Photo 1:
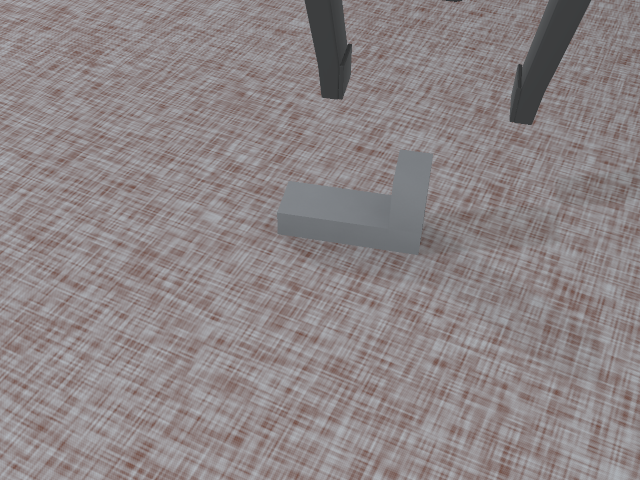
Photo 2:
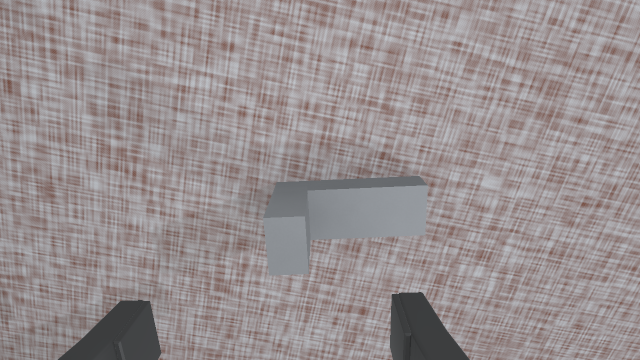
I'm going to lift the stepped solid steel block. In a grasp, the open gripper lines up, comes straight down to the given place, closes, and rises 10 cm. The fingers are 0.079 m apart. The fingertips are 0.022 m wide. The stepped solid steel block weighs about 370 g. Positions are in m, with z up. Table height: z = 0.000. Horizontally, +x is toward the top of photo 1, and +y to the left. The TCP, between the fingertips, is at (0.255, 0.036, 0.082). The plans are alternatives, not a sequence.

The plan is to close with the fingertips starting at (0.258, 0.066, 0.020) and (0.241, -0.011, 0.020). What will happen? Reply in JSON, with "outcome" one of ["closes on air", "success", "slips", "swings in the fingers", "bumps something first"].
{"outcome": "success"}

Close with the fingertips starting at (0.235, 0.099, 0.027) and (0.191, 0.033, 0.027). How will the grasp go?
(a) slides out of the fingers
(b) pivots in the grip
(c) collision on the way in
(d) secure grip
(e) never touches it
e

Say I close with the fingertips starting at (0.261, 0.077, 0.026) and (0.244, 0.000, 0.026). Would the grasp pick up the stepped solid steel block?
Yes

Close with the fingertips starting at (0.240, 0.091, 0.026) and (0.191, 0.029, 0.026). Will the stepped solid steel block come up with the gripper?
No

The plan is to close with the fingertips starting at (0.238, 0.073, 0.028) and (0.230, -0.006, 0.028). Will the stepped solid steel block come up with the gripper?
Yes

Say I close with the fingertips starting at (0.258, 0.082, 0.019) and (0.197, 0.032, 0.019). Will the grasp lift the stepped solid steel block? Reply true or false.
false

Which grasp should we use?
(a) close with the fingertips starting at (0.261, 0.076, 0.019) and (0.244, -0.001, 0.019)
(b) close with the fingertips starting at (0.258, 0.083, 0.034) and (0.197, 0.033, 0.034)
(a)

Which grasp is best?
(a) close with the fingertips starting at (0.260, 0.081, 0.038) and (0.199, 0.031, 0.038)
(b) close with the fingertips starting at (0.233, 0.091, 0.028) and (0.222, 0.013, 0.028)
(b)

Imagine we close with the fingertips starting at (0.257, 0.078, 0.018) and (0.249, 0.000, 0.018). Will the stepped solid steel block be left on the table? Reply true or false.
false

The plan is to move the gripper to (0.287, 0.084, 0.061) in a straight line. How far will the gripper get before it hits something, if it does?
All the way
